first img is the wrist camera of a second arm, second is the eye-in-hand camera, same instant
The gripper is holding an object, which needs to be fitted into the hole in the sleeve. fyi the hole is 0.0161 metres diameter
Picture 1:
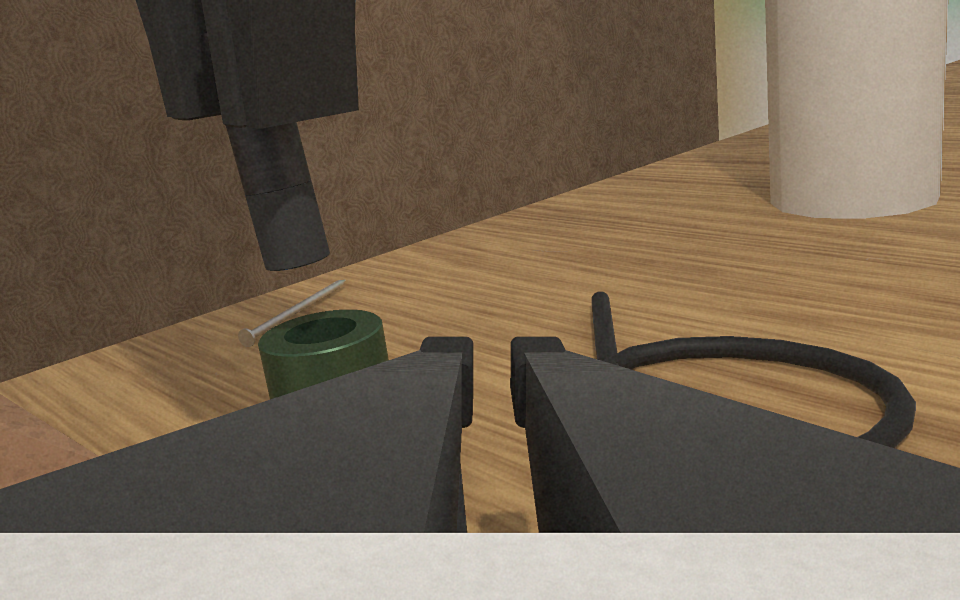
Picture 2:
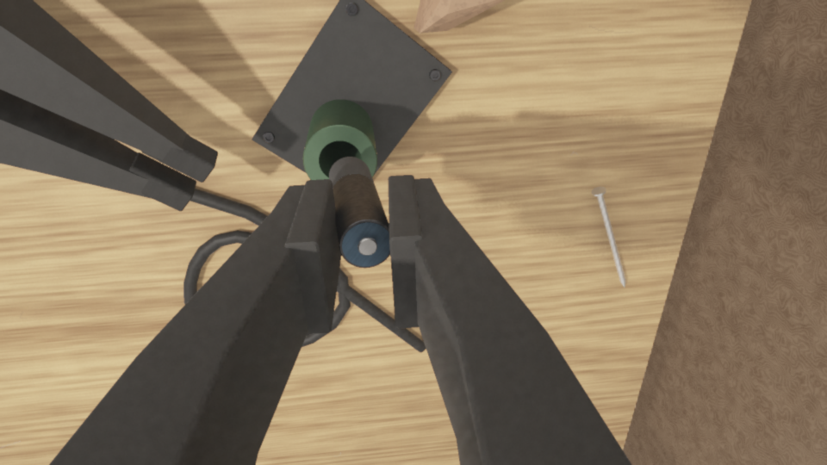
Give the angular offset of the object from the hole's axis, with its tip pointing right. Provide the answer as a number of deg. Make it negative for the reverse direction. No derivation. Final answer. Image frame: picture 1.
4

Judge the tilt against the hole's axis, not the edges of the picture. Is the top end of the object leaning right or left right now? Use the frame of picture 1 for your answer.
Left

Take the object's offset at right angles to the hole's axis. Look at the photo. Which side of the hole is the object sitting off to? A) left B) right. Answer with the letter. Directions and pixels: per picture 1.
A

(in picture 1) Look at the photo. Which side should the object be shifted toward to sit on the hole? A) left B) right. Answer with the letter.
B

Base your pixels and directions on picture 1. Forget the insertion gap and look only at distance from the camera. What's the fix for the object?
Move it toward the camera.

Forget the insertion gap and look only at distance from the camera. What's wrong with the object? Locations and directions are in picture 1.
Too far from the camera.

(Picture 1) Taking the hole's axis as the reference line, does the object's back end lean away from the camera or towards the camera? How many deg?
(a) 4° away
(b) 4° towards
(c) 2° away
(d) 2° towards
a

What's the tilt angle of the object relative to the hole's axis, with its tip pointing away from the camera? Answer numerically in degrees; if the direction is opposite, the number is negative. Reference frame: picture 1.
-4

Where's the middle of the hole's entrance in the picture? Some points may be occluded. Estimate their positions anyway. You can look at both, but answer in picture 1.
[320, 330]

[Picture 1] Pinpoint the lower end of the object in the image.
[298, 262]

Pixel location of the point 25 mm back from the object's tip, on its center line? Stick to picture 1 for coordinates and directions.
[268, 148]

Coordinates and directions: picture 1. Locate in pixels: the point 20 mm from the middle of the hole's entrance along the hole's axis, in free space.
[303, 243]

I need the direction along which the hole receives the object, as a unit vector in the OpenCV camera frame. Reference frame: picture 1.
[0.12, 0.94, 0.31]

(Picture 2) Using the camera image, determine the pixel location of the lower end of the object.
[349, 176]

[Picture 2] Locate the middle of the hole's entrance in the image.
[340, 161]

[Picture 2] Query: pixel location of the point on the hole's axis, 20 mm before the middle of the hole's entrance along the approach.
[339, 182]

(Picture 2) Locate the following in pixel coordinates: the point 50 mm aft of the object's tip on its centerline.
[367, 245]

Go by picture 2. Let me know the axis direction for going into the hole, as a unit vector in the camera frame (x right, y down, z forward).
[-0.11, -0.48, 0.87]

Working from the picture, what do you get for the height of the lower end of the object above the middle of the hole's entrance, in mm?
15.4 mm

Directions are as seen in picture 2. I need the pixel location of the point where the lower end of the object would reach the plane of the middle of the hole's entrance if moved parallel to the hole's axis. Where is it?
[349, 160]

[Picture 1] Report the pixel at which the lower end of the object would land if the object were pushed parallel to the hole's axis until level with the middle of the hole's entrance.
[311, 327]

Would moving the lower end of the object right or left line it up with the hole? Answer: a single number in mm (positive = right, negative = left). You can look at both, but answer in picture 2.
-3.4

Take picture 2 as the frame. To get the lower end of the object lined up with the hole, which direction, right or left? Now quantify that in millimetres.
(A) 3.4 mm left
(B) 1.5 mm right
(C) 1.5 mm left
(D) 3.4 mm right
A

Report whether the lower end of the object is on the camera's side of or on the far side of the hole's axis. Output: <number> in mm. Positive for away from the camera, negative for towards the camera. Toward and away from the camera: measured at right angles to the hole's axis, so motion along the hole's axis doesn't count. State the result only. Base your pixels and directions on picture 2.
-0.6
